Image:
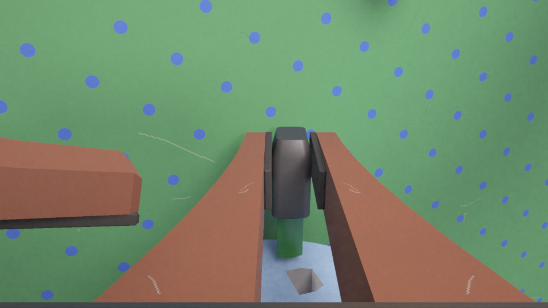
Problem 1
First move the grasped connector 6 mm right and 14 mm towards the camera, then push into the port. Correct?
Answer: Not yet. Roll the grasped connector 19° counterclockwise, as seen from its tail end. Then make that move, and push it straight in.
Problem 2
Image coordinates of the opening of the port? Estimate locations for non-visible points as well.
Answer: (305, 279)
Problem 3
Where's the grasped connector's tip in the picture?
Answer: (289, 248)
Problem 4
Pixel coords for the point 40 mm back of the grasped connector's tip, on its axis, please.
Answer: (291, 143)
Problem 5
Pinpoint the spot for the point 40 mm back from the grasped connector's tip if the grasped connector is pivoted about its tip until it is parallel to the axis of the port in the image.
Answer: (290, 143)
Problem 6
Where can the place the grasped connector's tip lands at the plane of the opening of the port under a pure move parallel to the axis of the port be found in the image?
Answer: (289, 254)
